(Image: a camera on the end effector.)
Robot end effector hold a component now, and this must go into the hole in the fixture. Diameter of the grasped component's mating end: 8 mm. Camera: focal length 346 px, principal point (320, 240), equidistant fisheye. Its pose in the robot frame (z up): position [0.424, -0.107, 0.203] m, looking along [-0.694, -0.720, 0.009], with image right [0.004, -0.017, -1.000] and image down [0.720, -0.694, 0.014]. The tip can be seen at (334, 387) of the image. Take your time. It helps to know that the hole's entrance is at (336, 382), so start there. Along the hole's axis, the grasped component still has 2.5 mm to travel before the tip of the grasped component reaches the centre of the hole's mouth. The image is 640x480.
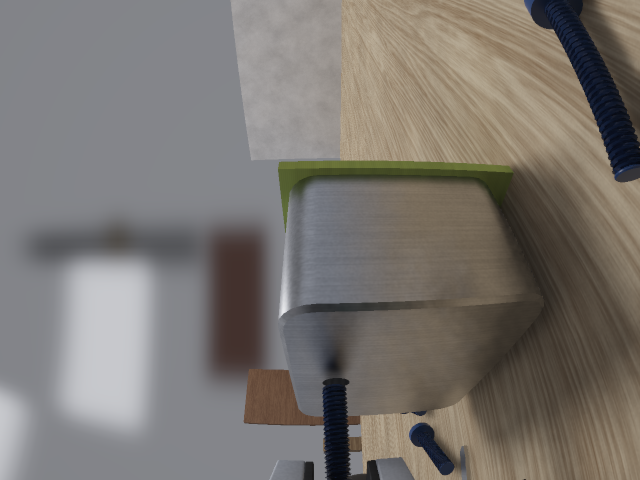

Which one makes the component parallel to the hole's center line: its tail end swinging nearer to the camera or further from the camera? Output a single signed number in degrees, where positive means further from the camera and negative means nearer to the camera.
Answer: 1
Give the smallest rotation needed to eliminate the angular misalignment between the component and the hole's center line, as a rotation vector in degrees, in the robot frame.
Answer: [0, -1, -1]
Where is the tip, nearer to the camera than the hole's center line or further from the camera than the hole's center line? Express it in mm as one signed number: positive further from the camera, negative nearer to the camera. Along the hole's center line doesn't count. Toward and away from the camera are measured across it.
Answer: -1.9
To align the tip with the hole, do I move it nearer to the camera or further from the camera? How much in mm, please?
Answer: further, 1.9 mm
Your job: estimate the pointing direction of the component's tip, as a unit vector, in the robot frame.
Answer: [-1.00, -0.01, 0.02]
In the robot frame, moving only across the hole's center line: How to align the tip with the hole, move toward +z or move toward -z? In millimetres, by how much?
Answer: -z, 0.7 mm
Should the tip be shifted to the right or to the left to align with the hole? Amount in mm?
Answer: right, 0.6 mm
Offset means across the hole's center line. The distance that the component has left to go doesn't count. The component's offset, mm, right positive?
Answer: -0.6 mm
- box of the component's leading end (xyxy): [322, 383, 346, 391]
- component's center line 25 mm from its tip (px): (337, 463)
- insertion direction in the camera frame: [0.00, -0.72, 0.69]
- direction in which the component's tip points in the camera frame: [-0.02, -0.71, 0.70]
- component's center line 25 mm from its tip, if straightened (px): (335, 463)
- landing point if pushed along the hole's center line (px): (334, 380)
